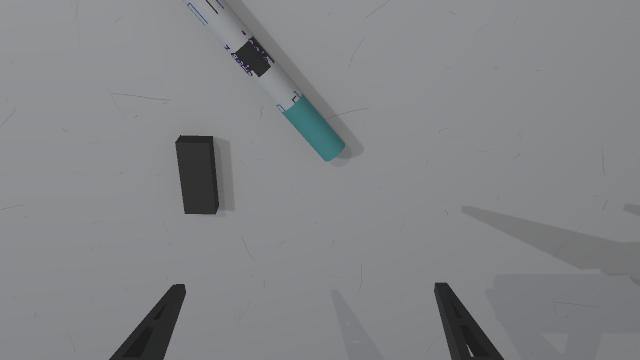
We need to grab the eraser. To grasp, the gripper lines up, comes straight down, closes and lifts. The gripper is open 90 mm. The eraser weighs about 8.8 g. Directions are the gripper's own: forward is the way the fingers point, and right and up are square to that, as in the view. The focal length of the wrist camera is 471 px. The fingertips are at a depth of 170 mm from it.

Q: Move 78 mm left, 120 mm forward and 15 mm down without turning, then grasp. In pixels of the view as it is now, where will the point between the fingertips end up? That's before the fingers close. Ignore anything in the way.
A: (188, 174)

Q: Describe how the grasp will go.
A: The fingers miss it, and close on air.

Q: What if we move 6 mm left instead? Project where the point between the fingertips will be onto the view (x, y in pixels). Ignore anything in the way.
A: (292, 287)

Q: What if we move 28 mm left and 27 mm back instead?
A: (216, 347)

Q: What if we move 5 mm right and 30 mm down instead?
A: (325, 347)
